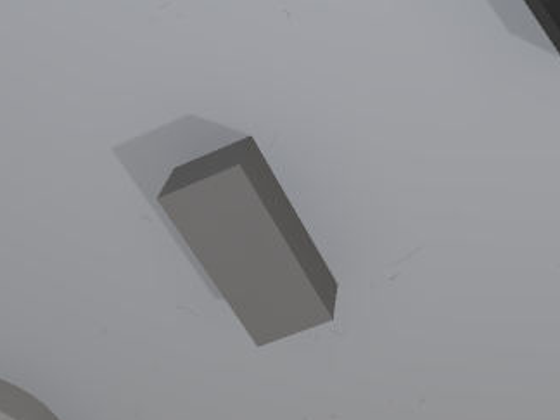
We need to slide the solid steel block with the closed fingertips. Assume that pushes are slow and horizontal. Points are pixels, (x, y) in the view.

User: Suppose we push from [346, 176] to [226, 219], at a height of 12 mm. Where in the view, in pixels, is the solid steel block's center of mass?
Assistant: [254, 245]

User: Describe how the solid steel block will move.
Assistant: It slides, and turns counterclockwise by about 35° (seen from above).
